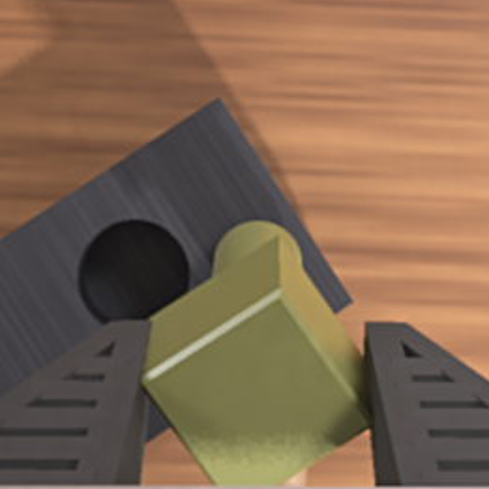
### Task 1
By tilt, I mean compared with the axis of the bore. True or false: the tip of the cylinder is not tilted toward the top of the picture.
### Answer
False
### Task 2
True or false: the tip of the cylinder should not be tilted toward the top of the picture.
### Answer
True
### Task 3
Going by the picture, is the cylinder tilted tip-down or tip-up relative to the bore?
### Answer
tip-up
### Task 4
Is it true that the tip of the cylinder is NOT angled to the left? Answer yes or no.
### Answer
yes
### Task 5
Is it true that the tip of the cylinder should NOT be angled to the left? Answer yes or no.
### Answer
no
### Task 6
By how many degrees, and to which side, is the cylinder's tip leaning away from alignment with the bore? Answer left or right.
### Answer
4 degrees, right
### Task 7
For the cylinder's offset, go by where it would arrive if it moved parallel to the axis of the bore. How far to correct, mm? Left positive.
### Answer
14.0 mm
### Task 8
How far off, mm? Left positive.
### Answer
-14.0 mm
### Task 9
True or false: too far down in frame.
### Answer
False
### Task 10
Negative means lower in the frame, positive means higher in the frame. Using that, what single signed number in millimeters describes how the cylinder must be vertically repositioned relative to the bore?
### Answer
-1.5 mm
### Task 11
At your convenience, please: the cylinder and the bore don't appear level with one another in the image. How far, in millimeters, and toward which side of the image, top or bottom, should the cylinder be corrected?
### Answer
Toward the bottom, 1.5 mm
